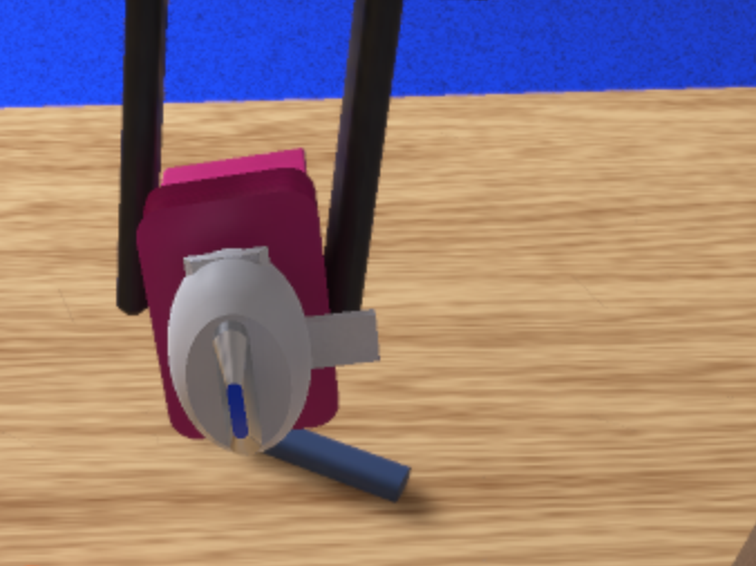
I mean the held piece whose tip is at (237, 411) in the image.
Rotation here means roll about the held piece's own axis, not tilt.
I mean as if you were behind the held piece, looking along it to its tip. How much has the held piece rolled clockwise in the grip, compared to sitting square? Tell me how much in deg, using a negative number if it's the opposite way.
12
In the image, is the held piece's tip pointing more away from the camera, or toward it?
toward
